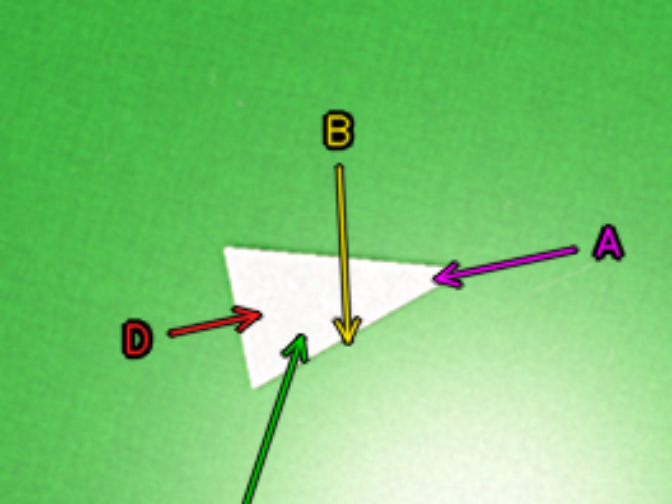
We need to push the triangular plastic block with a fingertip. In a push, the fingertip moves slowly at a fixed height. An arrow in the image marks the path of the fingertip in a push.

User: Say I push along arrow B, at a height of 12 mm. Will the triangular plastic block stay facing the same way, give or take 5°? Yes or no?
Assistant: No
